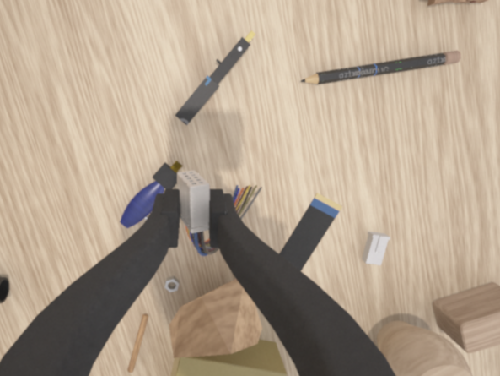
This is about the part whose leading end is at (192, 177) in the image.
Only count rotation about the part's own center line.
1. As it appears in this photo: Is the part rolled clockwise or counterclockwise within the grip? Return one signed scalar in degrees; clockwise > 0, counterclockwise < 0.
-19.8
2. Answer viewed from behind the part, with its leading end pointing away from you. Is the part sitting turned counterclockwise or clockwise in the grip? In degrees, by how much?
Clockwise, 19.8°
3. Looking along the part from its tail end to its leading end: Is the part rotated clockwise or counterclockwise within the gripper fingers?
Clockwise
